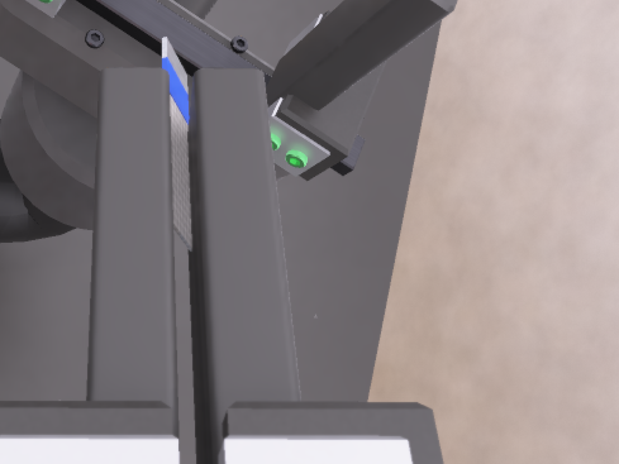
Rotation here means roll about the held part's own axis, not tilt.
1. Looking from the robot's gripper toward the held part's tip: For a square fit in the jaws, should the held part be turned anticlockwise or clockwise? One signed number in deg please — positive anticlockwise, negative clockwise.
-22.0

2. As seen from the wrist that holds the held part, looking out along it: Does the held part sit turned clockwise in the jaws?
no

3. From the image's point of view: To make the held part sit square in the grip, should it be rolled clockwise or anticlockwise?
clockwise
